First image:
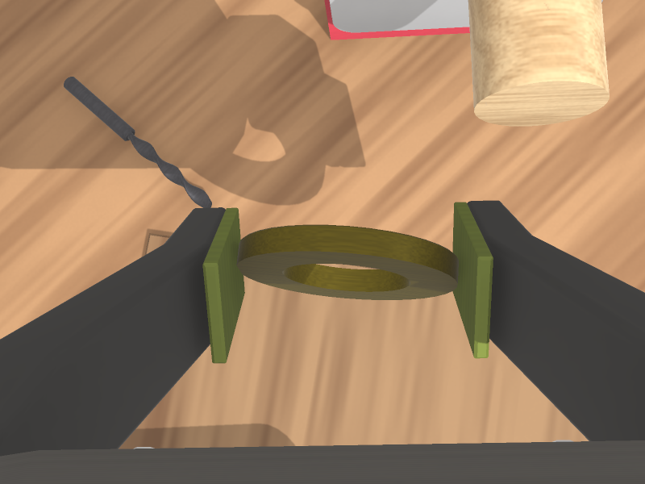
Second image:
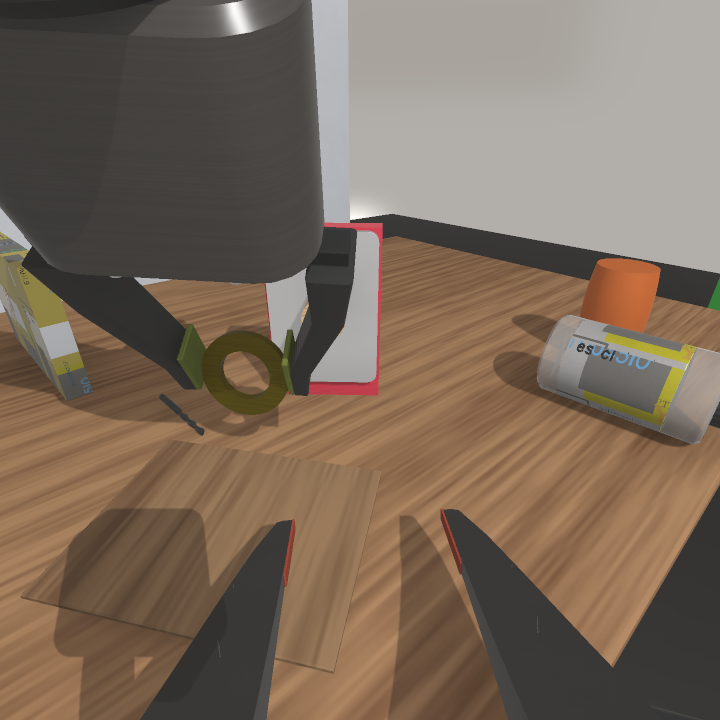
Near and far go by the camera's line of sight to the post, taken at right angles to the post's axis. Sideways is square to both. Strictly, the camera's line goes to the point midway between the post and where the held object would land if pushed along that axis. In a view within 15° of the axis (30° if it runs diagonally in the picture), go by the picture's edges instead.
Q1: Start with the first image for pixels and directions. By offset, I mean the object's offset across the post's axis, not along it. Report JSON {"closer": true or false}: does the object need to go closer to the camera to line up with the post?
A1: {"closer": true}
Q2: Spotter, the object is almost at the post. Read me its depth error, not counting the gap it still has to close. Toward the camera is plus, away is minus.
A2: -14.9 mm
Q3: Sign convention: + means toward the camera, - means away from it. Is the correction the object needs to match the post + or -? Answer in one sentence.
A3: The correction is +.
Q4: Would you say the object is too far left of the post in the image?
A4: Yes
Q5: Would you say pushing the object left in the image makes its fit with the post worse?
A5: Yes
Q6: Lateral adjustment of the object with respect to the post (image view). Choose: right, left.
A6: Right
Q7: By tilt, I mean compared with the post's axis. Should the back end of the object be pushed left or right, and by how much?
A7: Right, 5°
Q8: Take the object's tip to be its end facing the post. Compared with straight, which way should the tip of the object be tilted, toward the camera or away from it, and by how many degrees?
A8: Toward the camera, 5°
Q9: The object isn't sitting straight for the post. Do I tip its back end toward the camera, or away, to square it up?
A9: Away
